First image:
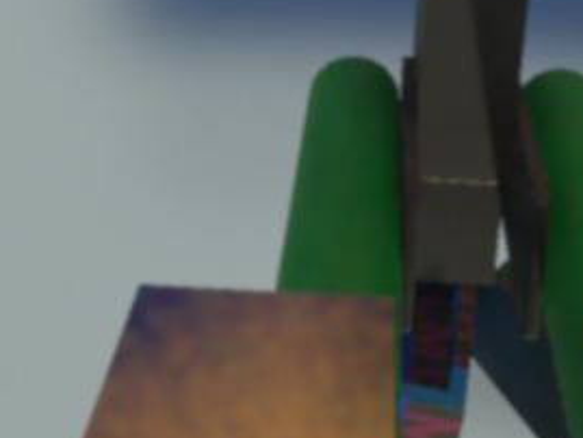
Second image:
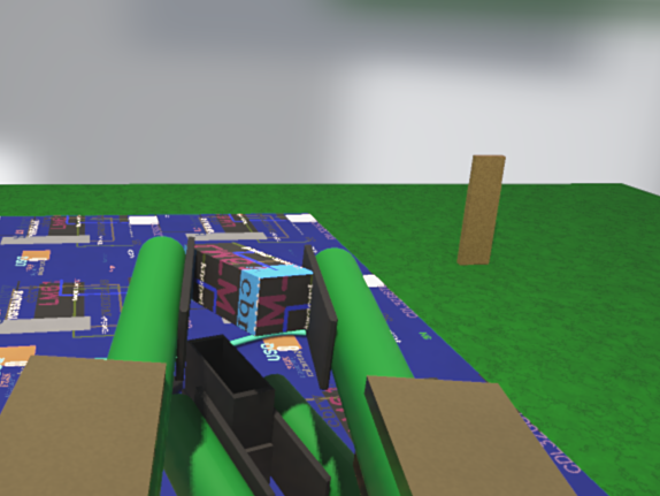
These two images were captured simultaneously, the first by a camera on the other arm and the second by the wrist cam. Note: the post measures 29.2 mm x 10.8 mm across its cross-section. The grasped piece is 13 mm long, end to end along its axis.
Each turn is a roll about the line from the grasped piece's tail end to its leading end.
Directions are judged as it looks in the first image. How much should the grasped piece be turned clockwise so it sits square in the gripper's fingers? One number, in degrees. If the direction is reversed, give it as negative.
-31
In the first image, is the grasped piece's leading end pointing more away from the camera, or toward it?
Toward
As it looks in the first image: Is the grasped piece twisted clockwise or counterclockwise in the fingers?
Clockwise
